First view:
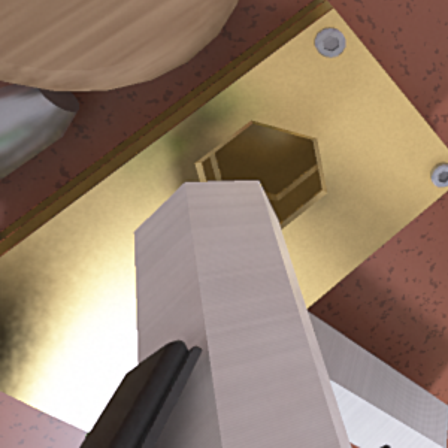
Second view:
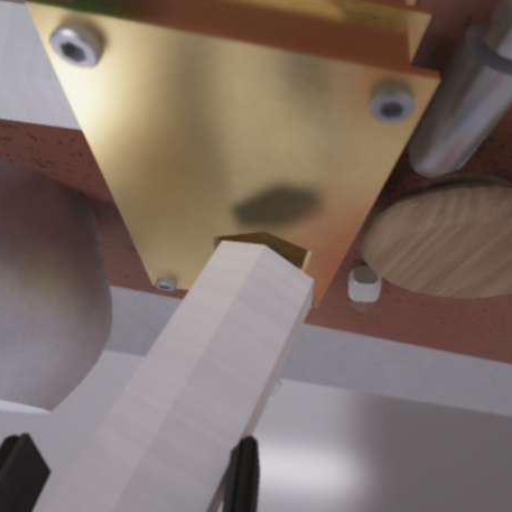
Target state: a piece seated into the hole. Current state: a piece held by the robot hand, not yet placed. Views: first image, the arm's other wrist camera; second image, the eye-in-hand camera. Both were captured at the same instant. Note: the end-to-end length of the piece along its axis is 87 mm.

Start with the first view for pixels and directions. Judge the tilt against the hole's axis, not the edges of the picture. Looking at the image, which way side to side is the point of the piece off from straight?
Left
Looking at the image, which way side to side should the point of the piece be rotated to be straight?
Right
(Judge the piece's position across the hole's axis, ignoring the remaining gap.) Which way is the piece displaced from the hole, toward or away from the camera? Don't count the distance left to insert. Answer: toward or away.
away
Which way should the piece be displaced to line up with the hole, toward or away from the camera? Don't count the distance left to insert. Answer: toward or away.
toward
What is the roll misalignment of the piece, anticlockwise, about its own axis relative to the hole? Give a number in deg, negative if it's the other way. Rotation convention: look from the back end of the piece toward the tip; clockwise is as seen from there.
8
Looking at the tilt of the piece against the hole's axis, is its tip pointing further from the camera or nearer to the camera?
nearer
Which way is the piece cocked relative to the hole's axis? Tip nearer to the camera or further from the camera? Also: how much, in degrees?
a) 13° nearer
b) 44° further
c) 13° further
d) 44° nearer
a
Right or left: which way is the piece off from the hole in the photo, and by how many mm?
Left, 9.5 mm
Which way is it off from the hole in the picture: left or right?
Left
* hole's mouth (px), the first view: [265, 179]
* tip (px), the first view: [212, 225]
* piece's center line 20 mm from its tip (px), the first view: [226, 300]
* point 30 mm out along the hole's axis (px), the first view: [262, 253]
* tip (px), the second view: [268, 272]
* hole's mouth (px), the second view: [261, 256]
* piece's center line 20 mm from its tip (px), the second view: [225, 351]
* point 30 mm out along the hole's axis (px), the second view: [240, 373]
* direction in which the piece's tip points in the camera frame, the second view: [0.40, -0.70, 0.59]
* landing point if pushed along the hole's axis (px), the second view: [273, 239]
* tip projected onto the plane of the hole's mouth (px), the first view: [216, 204]
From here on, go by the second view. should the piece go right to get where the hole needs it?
no
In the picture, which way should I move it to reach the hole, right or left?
left
